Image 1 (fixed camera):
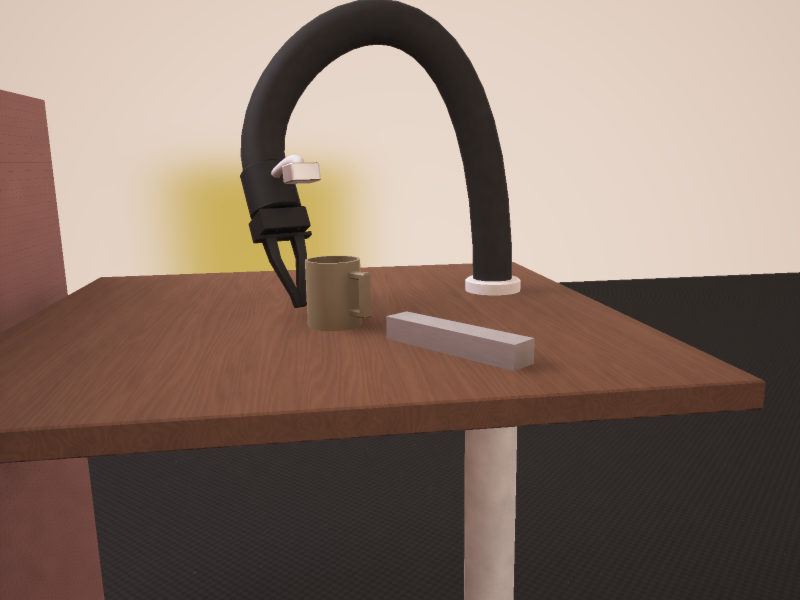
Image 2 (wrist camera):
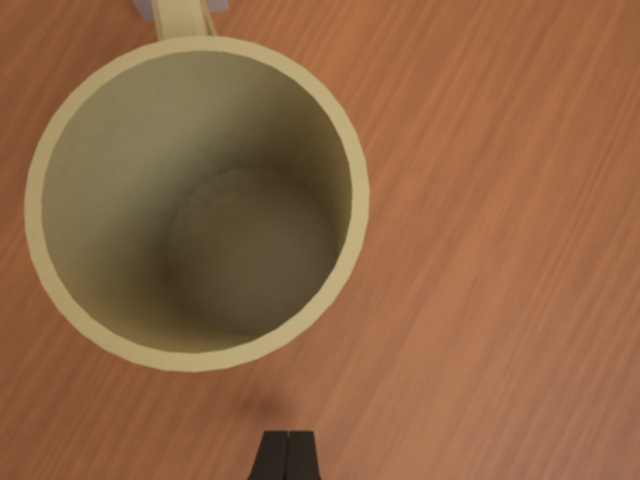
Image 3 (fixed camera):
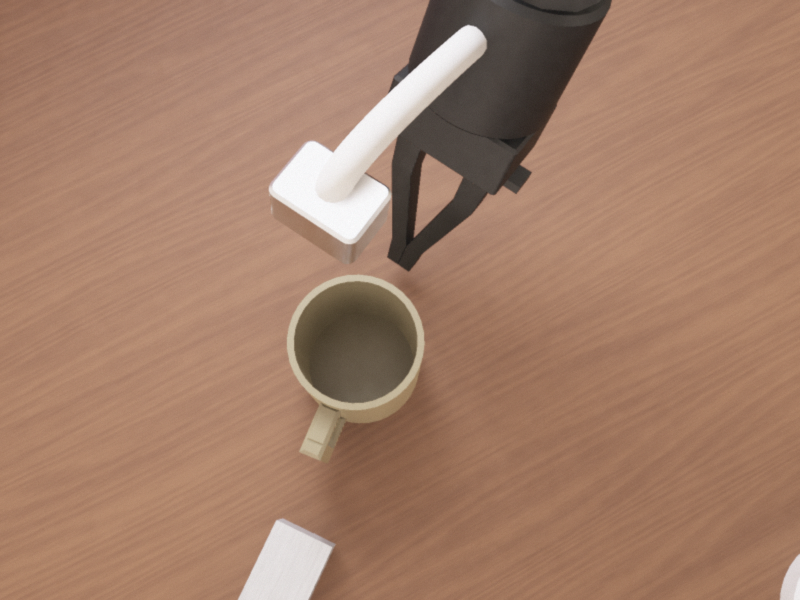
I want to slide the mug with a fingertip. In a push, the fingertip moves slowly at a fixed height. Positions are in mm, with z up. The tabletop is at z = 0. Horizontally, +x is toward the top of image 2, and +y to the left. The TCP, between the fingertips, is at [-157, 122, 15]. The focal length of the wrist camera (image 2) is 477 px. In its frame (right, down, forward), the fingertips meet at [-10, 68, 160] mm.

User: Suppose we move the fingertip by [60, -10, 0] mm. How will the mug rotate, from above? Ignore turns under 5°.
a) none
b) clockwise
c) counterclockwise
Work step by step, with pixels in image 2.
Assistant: The push goes from [289, 443] to [320, 265].
In image 2, it goes mostly up.
The center of mass is at [234, 214]. Projected to the push's height, it's at [245, 227].
The push's line passes right of the center of mass.
Pushing up, right of the center of mass, turns it counterclockwise.
Answer: c
